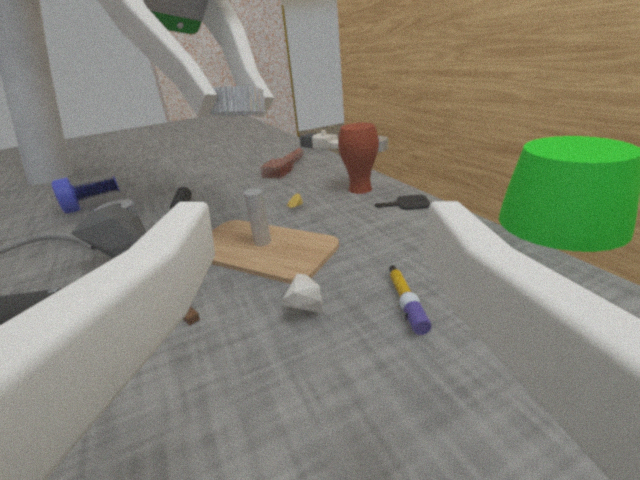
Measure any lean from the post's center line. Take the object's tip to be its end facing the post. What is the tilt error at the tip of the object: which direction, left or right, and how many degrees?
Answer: Left, 6°
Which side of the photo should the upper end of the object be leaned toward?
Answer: The left.
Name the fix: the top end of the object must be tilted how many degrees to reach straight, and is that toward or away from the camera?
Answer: 13 degrees toward the camera
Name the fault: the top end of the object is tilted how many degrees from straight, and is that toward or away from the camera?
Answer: 13 degrees away from the camera
